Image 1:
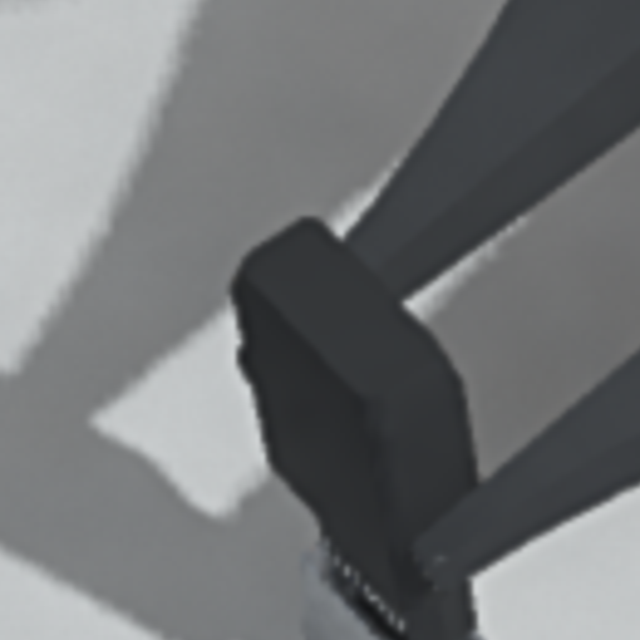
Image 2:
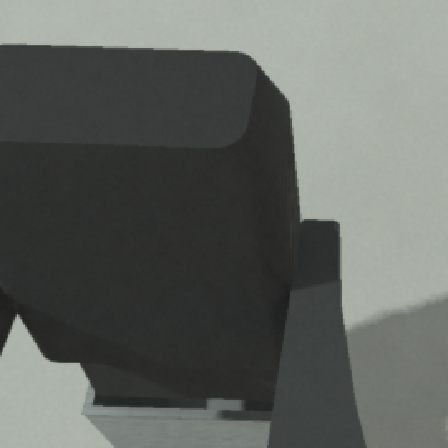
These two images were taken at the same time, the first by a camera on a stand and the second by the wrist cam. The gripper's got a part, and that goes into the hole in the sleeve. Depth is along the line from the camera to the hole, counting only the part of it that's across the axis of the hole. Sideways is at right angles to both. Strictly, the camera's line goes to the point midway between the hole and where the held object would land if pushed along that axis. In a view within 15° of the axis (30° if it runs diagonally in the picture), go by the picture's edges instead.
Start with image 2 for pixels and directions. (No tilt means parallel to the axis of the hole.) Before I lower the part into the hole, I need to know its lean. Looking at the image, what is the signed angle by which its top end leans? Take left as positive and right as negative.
-4°
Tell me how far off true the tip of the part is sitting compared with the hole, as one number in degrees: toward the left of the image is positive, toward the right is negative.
4°
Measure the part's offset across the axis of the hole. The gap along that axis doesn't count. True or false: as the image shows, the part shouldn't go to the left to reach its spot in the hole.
False
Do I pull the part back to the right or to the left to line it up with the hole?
left
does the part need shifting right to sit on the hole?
no
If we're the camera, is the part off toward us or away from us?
toward us
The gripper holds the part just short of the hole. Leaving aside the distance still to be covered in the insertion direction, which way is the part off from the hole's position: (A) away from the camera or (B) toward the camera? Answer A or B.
B
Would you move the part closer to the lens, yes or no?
No
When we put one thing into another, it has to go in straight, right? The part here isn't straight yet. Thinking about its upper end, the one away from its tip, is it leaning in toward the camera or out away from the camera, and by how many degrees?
Out away from the camera, 5 degrees.
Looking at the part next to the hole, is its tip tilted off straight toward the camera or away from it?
Its tip is tilted off toward the camera.
